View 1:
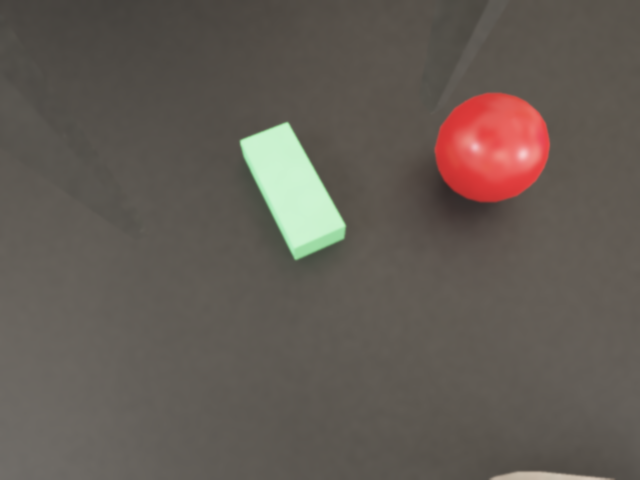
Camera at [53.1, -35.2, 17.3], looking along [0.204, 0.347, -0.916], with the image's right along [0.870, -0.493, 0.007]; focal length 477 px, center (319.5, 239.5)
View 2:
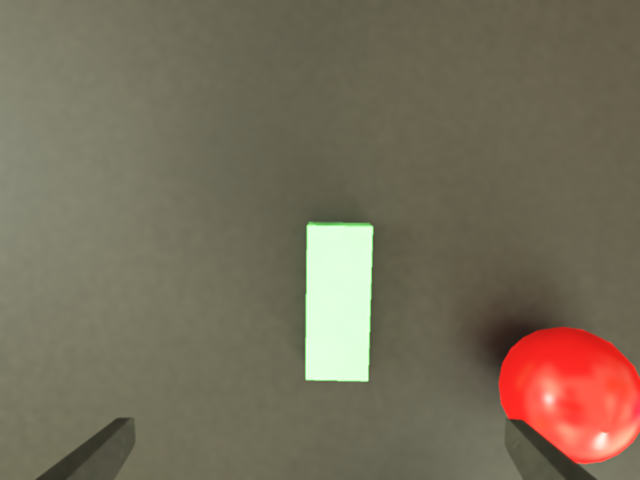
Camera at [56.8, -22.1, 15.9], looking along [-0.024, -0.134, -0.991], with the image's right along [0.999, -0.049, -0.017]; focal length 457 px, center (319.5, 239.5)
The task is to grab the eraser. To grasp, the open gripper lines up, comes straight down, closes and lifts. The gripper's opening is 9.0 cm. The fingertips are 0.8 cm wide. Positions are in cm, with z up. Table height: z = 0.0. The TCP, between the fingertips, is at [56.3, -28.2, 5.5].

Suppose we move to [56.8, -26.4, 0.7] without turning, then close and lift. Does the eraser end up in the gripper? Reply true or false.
true

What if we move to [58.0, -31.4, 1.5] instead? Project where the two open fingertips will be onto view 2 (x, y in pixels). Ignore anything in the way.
[242, 451] and [508, 453]

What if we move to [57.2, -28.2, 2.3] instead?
[206, 372] and [494, 372]

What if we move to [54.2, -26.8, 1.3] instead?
[121, 324] and [392, 324]

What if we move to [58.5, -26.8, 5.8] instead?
[214, 378] and [605, 379]

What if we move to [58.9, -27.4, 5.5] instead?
[236, 394] and [614, 395]

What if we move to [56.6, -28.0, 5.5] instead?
[147, 420] and [519, 421]
